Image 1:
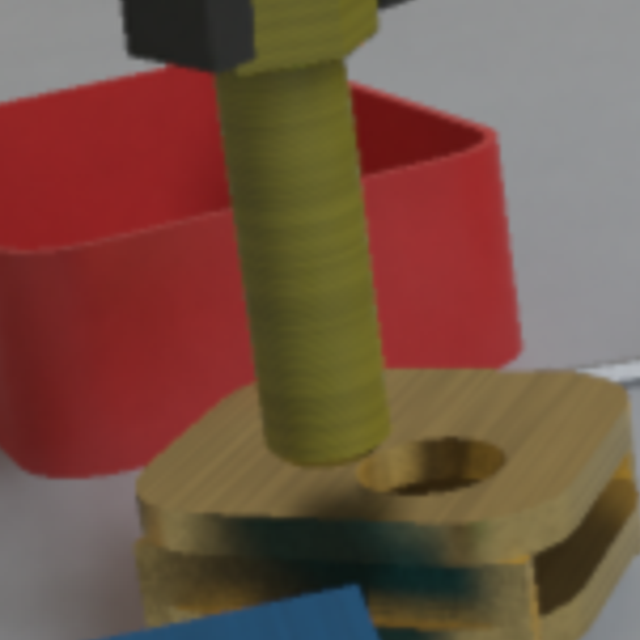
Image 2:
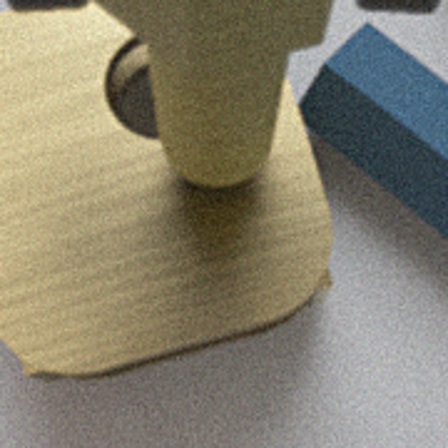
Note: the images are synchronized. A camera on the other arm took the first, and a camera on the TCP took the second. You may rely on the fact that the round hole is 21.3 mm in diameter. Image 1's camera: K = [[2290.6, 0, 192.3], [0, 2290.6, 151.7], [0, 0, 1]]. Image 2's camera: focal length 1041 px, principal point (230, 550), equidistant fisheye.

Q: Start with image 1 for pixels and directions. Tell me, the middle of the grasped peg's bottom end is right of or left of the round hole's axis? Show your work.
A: Tip at (329, 447), round hole at (431, 465)
Gap along the axis ≈ 4.4 mm
Pushed straight in, it lands at (333, 476)
Its miss has a component of 98.0 px left
Scale that way ≈ 7.03 px/mm
Offset = 98.0 / 7.03 = 13.9 mm
Answer: Left
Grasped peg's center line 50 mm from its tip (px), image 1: (285, 111)
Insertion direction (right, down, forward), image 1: [0.15, 0.96, 0.23]
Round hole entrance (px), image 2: (167, 82)
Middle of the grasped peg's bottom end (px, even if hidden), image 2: (217, 136)
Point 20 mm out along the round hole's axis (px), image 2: (158, 37)
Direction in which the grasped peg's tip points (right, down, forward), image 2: [-0.02, -0.07, 1.00]
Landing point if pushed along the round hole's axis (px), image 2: (217, 143)
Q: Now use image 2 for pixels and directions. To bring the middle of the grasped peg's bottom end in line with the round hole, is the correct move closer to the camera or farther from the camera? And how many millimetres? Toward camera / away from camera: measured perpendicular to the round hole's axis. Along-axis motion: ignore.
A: Farther, 12.2 mm
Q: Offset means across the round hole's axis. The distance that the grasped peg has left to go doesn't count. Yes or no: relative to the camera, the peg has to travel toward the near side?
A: No
